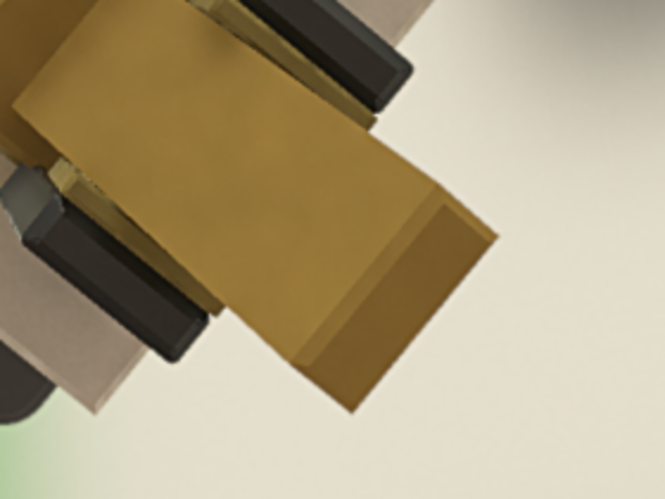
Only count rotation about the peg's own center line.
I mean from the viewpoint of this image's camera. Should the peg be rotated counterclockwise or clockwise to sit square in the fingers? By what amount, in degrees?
0°
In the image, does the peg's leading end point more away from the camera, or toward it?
toward
